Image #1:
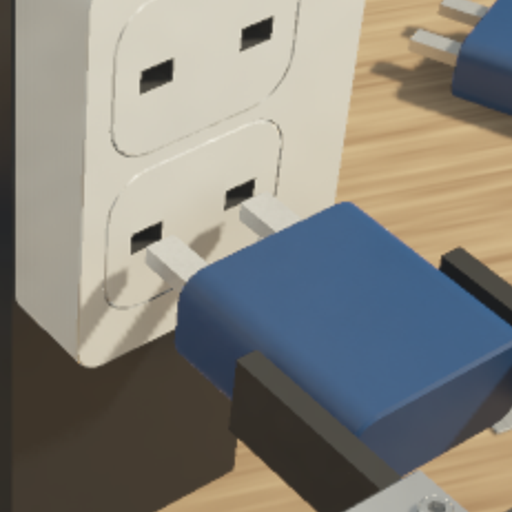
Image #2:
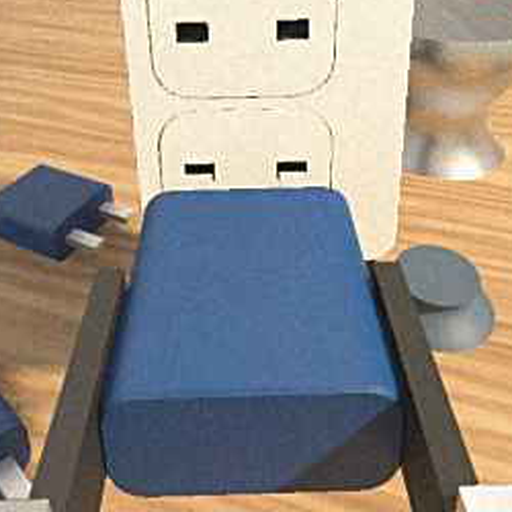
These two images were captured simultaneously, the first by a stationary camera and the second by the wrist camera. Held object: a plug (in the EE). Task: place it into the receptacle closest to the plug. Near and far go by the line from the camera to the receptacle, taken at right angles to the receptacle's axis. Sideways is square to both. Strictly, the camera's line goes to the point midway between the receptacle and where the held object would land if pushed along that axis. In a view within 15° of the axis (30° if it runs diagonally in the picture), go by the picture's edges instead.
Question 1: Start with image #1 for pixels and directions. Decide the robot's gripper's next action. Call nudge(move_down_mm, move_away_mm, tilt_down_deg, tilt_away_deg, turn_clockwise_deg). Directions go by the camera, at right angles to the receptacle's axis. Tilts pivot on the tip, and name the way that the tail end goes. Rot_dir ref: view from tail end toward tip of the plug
nudge(0.0, 0.0, 0, 0, 0)
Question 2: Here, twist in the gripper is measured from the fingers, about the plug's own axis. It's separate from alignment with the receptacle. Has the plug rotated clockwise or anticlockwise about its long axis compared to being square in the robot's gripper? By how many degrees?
0°
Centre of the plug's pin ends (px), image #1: (205, 225)
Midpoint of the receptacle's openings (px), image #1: (193, 215)
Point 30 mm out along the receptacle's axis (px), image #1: (299, 305)
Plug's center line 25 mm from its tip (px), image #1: (293, 300)
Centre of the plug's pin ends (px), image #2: (246, 179)
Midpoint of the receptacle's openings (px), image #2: (246, 171)
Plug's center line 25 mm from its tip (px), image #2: (248, 255)
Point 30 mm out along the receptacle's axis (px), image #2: (248, 261)
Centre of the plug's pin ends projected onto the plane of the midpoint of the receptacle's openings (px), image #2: (246, 171)
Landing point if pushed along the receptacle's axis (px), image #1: (193, 215)
